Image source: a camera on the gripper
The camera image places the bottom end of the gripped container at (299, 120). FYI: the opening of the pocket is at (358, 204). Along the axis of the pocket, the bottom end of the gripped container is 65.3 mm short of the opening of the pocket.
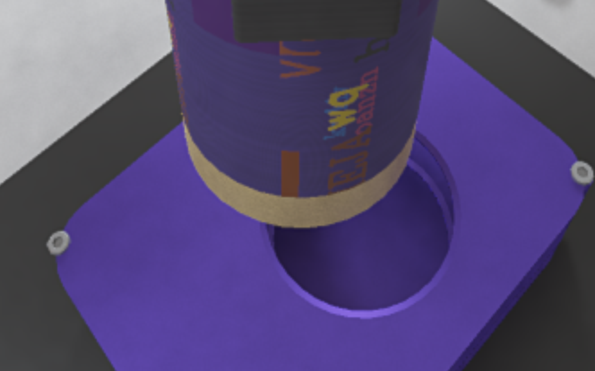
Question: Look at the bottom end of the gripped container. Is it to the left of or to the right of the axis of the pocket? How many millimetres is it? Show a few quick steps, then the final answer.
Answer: Bottom at (299, 120), pocket at (358, 204)
Gap along the axis ≈ 65.3 mm
Pushed straight in, it lands at (315, 211)
Its miss has a component of 43.6 px to the left
Scale that way ≈ 3.1 px/mm
Offset = 43.6 / 3.1 = 14.1 mm
Answer: 14.1 mm left

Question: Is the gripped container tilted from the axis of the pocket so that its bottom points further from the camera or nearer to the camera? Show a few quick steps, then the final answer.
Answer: Bottom at (299, 120)
20 mm back along its center line: (299, 71)
If it were straight, that would be at (292, 83)
The difference has a component of 11.0 px further from the camera
At about 3.78 px/mm, that's 11.0 / 3.78 = 2.9 mm
Its tail end leans asin(2.9 / 20) = 8° that way, so its bottom points nearer to the camera
Answer: nearer

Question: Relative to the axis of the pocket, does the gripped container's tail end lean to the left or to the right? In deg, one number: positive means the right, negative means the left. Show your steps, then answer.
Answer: Bottom at (299, 120)
20 mm back along its center line: (299, 71)
If it were straight, that would be at (292, 83)
The difference has a component of 8.3 px to the right
At about 4.17 px/mm, that's 8.3 / 4.17 = 2.0 mm
Its tail end leans asin(2.0 / 20) = 6° that way, so its bottom points to the left
Answer: 6

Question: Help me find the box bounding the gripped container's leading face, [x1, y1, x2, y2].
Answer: [194, 39, 404, 222]

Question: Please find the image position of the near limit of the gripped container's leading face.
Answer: (309, 222)

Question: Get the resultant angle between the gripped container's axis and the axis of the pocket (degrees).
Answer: 10
